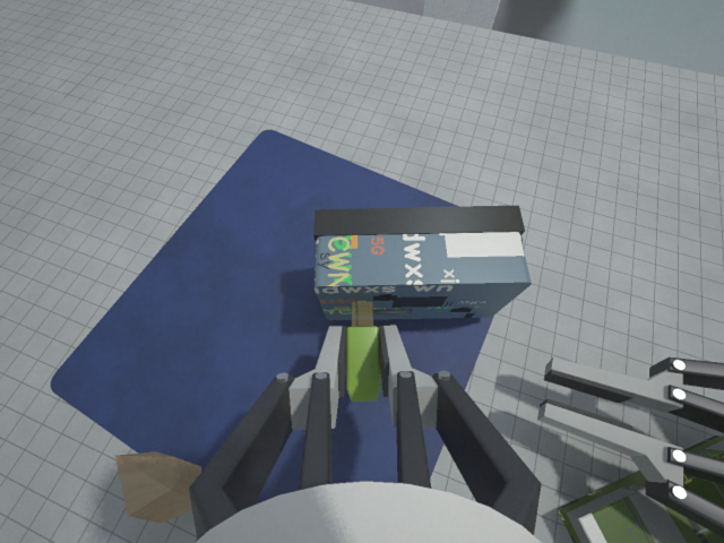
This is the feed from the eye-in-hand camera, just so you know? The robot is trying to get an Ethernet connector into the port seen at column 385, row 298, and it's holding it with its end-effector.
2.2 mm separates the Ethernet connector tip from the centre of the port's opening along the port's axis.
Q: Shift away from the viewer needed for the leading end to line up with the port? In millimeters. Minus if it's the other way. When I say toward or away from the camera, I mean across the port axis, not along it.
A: -1.0
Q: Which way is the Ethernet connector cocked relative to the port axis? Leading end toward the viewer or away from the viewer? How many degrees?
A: Toward, 2 deg
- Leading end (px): (362, 303)
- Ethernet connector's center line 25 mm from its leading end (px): (363, 347)
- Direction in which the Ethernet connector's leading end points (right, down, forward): [-0.02, -0.93, 0.37]
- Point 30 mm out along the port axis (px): (387, 351)
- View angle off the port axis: 71 deg
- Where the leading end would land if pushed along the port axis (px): (362, 299)
